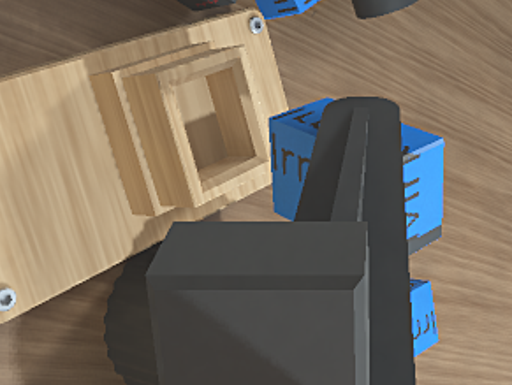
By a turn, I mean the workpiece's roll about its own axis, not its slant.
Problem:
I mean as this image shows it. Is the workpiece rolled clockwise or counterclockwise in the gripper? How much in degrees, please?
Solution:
0°
